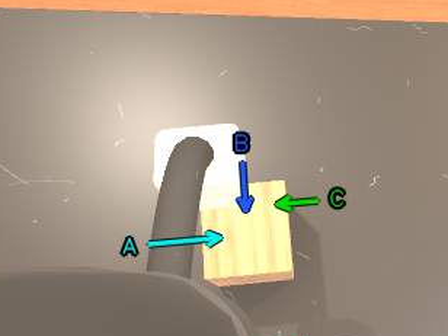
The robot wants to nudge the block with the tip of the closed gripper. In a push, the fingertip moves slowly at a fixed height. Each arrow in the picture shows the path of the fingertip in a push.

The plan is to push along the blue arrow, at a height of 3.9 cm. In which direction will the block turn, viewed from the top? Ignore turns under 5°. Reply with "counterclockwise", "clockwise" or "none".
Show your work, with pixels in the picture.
The push goes from [242, 162] to [245, 210].
In the picture, it goes mostly down.
The center of mass is at [249, 236]. Projected to the push's height, it's at [247, 232].
The push's line passes through the center of mass.
Pushing down, through the center of mass, slides it with almost no turn.
Answer: none
